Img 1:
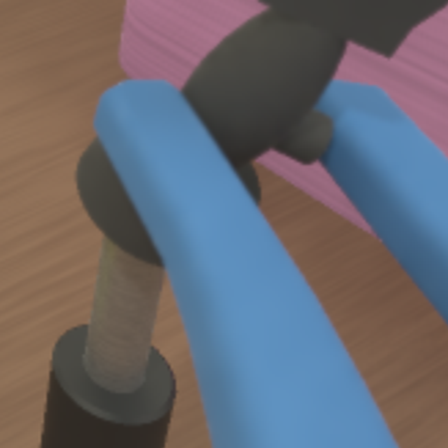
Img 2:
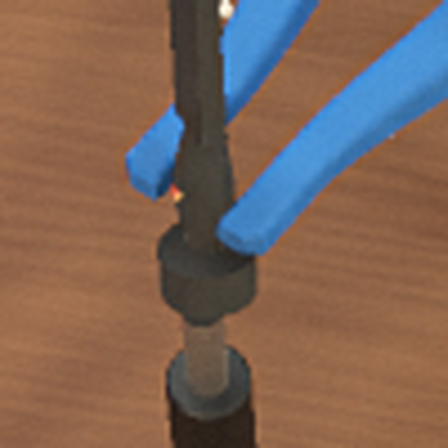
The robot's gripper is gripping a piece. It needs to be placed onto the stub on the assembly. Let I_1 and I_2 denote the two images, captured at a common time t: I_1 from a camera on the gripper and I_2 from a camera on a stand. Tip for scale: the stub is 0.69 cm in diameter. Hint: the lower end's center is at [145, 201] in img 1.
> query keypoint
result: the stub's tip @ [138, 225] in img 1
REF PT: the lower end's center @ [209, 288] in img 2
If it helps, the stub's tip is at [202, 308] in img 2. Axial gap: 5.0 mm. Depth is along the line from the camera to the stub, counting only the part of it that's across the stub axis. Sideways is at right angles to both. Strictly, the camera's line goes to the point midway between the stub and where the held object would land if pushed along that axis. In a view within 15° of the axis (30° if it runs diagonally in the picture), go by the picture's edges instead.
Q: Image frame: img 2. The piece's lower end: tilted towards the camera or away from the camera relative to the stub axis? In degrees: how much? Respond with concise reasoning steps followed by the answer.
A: If it were straight, the piece would be seen about 29° from end-on
It's seen about 50° from end-on
Its top leans 50 - 29 = 21° away from the camera, so its lower end points towards the camera
Answer: Towards, 21°
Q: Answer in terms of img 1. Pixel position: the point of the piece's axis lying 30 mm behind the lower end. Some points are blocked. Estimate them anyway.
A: [307, 29]
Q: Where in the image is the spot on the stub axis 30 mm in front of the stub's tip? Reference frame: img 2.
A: [193, 213]
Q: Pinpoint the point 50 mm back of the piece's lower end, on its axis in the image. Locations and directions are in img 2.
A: [196, 31]
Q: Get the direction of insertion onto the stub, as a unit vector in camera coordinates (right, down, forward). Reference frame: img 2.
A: [0.05, 0.52, 0.85]
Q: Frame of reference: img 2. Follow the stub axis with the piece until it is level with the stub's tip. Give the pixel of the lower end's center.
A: [210, 303]
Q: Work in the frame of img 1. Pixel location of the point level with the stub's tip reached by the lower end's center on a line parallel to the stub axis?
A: [139, 235]
